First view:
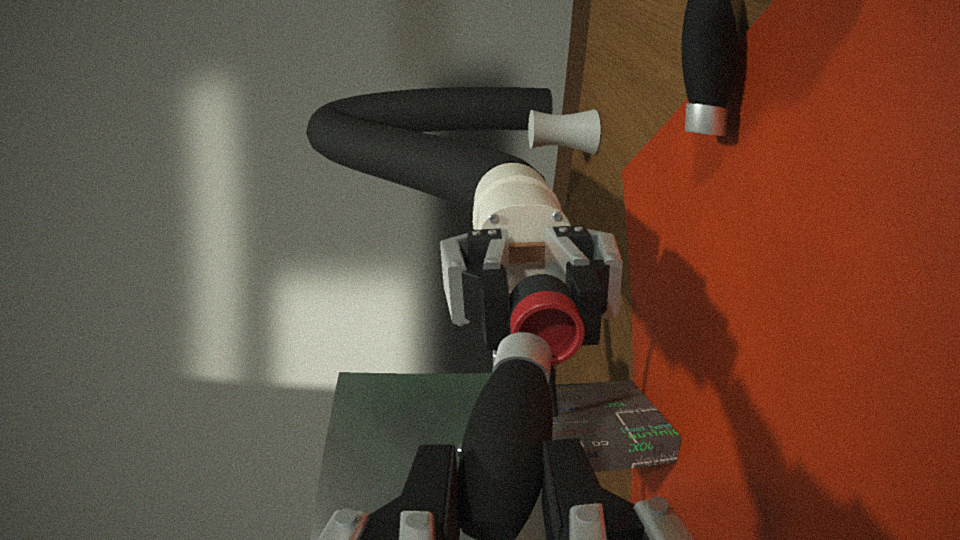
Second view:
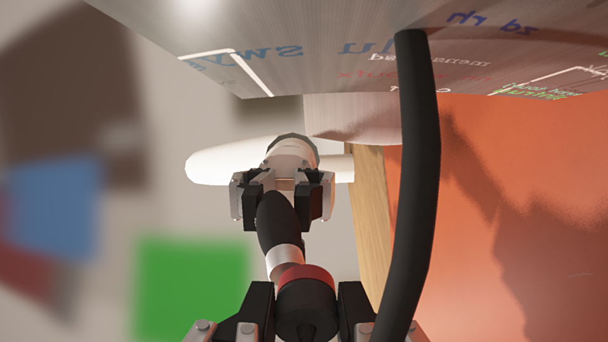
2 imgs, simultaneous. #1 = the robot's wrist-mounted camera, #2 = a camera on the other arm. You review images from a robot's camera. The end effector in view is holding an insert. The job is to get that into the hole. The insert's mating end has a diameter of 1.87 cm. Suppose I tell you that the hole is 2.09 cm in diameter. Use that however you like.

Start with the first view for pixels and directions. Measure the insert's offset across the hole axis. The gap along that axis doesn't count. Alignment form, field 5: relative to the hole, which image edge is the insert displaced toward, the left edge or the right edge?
Left edge
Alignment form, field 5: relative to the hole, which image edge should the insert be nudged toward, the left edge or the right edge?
Right edge
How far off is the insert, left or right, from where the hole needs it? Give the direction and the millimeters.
9.1 mm left
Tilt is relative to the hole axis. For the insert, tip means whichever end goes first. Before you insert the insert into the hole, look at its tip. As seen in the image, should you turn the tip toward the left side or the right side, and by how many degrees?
The left side, 13.5 degrees
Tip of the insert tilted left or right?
Right
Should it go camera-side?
Yes.
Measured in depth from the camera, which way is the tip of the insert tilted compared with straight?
Toward the camera
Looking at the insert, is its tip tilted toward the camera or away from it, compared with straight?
toward
